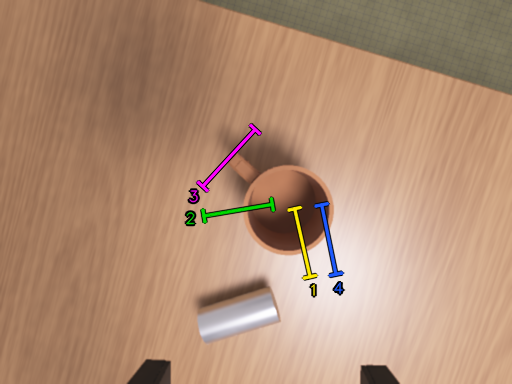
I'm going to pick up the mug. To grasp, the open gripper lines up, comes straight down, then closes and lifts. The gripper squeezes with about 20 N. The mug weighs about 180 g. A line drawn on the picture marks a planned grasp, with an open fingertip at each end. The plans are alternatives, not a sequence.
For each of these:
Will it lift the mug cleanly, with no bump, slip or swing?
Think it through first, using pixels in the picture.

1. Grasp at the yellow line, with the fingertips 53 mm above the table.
Open fingertips: (294, 208) and (310, 276)
Way in: clear.
The fingers overlap it by 26 mm from their tips.
Width at the pads: 4 mm
Once gripped, the pads press on it head-on.
Weight: about 180 g
Center of mass: (280, 200), 40 mm horizontally from the middle of where it's gripped
The pads can hold that.
Answer: Yes.

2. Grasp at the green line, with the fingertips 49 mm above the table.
Open fingertips: (203, 215) and (272, 204)
Way in: clear.
The fingers overlap it by 31 mm from their tips.
Width at the pads: 4 mm
Once gripped, the pads press on it head-on.
Weight: about 180 g
Center of mass: (280, 200), 30 mm horizontally from the middle of where it's gripped
The pads can hold that.
Answer: Yes.
